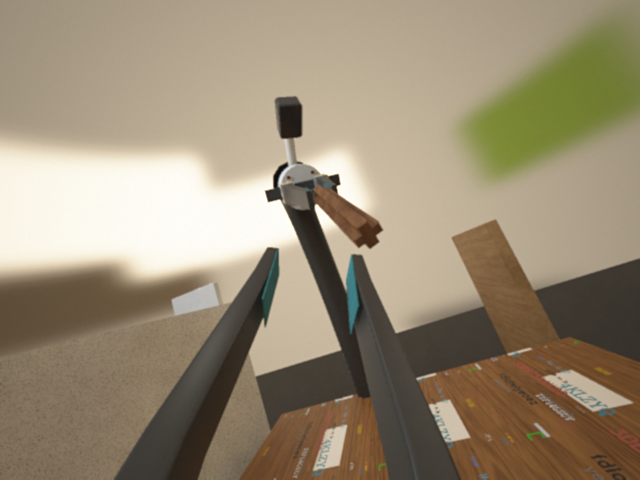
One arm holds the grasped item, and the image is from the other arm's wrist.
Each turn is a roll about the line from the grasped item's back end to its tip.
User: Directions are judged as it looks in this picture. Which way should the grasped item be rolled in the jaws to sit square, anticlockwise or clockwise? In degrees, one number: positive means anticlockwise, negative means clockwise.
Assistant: -24
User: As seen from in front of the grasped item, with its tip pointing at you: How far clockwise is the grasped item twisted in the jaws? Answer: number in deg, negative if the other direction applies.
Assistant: -24
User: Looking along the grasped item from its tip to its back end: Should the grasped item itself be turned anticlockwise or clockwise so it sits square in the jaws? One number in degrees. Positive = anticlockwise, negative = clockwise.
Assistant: -24
